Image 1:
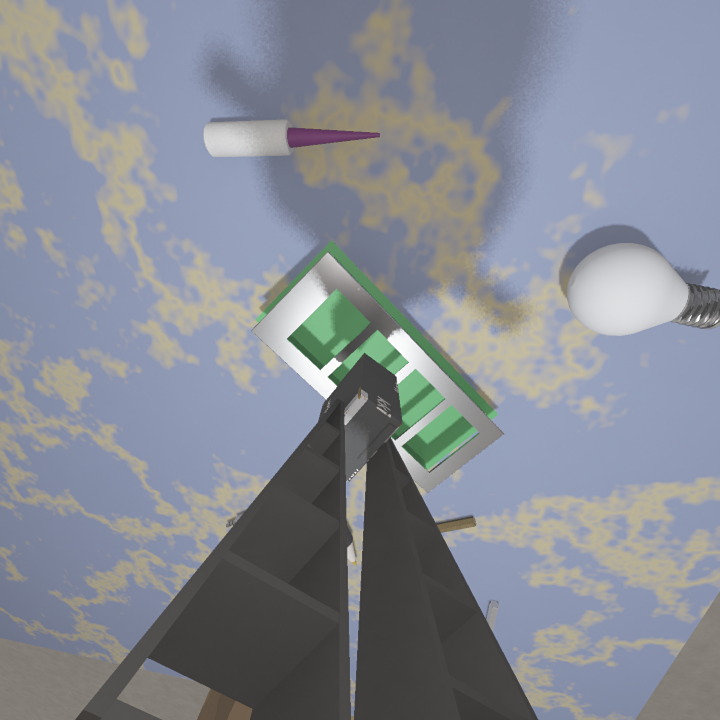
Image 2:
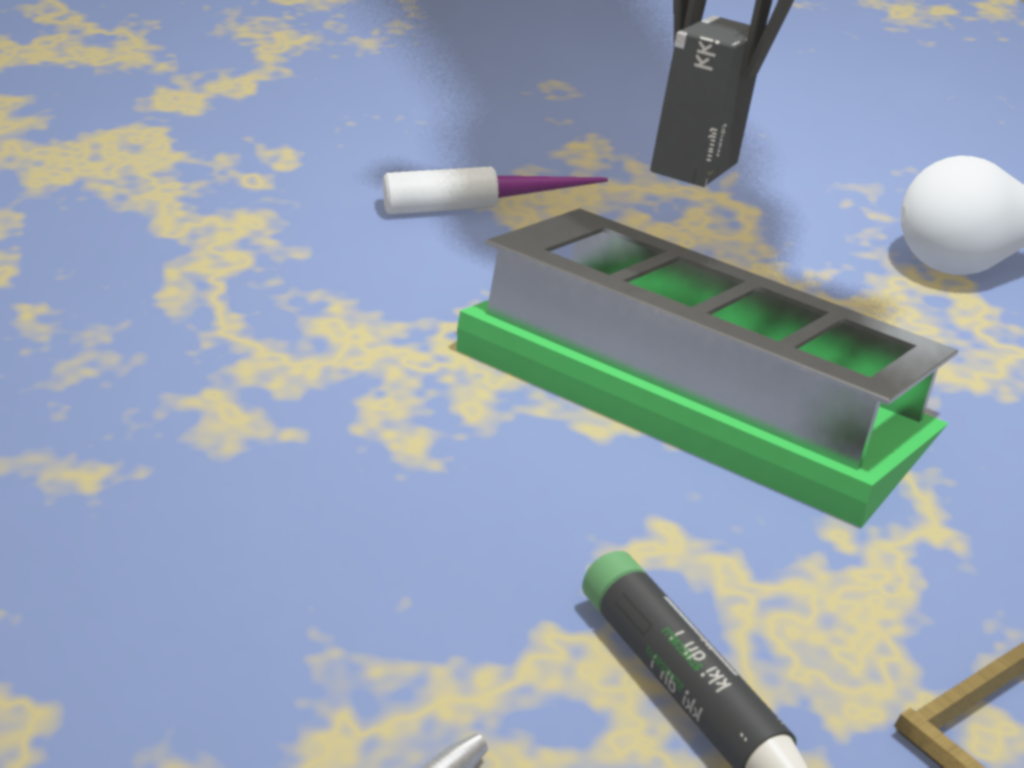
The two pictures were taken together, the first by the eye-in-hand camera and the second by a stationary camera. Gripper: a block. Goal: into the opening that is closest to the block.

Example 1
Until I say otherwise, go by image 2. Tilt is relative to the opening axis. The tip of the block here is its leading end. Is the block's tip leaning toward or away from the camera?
It's leaning away from the camera.
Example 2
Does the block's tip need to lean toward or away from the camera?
It needs to lean toward the camera.
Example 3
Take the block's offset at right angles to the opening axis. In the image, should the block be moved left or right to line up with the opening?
Right
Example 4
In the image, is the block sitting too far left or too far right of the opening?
Left
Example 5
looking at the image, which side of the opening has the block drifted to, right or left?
left
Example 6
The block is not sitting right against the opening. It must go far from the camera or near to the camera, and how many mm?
Near to the camera, by 1.7 mm.
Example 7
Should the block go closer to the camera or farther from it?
Closer
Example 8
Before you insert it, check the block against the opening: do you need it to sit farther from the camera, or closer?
Closer
